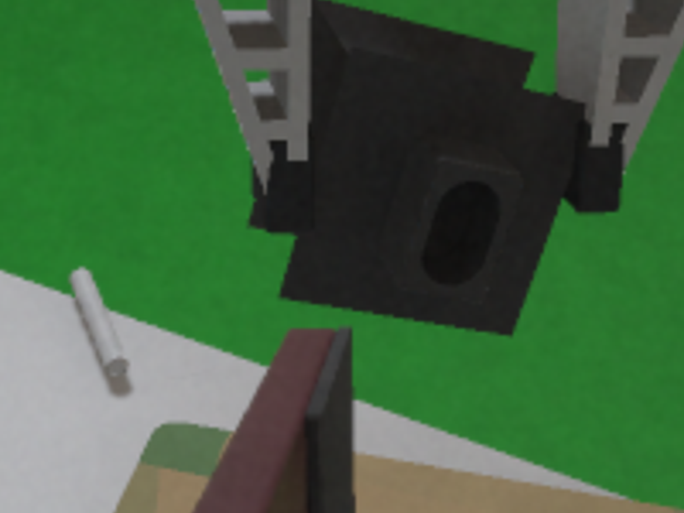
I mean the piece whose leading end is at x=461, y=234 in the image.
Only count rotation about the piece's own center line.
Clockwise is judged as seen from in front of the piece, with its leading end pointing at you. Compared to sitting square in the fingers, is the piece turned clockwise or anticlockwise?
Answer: clockwise
